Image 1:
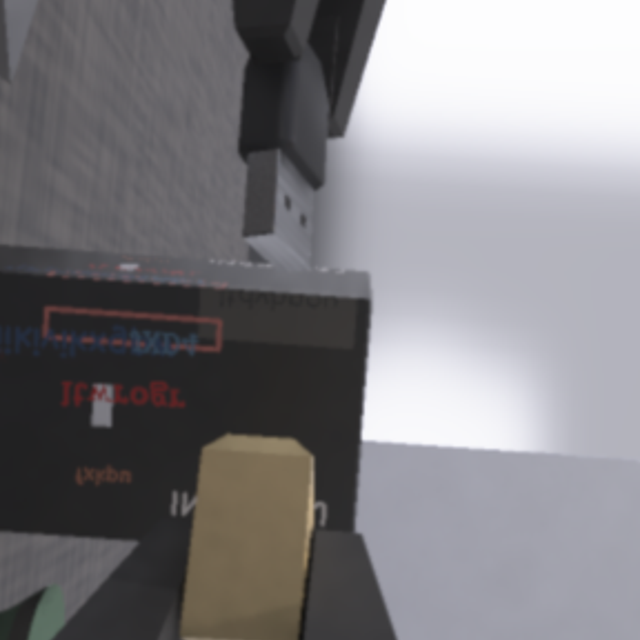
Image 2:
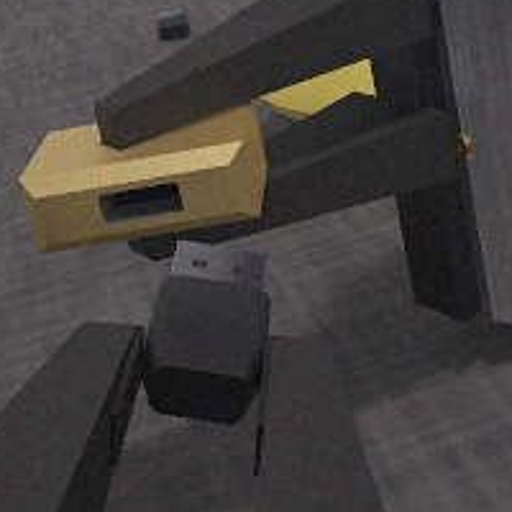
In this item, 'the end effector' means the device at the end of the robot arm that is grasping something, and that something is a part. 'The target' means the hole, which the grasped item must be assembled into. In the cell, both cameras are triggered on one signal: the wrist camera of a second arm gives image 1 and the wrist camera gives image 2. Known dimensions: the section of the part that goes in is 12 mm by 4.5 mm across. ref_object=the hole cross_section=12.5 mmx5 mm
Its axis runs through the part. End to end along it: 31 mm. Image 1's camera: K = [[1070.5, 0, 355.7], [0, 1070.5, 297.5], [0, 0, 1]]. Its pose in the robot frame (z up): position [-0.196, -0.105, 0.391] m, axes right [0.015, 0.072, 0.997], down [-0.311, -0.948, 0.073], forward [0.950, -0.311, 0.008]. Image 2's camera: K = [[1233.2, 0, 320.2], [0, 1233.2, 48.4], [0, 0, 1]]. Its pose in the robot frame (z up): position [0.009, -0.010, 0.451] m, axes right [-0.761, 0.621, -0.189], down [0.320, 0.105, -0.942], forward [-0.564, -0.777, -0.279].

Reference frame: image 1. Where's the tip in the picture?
[277, 254]

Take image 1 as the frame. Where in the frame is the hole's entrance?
[267, 464]

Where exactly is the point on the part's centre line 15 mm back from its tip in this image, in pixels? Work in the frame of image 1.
[283, 151]

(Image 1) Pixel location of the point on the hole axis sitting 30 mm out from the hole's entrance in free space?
[287, 257]

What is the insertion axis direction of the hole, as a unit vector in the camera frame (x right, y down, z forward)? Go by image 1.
[-0.07, 0.93, -0.37]

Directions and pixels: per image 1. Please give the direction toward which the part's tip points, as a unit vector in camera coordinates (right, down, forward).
[-0.03, 0.93, -0.37]

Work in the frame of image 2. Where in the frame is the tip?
[220, 260]

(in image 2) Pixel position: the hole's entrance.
[141, 203]

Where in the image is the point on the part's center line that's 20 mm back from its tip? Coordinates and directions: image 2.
[207, 342]

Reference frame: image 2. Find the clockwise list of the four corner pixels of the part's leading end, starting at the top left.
[178, 238], [267, 253], [262, 282], [173, 268]

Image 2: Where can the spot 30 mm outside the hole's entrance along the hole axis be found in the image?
[105, 297]

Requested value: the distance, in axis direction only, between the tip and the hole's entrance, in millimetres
23.9

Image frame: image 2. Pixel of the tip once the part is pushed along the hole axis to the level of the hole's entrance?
[234, 190]

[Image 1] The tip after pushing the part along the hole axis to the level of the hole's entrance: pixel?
[258, 437]

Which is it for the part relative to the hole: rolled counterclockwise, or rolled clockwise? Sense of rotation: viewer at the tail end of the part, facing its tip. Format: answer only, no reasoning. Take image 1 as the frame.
Clockwise

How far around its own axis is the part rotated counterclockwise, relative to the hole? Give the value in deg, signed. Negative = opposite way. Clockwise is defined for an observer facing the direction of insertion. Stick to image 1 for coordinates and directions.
-21

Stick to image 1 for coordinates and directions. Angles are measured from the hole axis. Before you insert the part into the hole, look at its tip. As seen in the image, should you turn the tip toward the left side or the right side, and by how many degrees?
The left side, 2 degrees

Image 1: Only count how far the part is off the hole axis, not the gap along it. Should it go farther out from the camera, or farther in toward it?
Farther out from the camera, 14.5 mm.

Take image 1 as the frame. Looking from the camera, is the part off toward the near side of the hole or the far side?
Near side

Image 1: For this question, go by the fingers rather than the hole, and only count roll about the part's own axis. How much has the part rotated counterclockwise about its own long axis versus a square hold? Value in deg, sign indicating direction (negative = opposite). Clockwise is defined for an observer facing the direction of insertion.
-6

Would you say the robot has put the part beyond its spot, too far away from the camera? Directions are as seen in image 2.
No
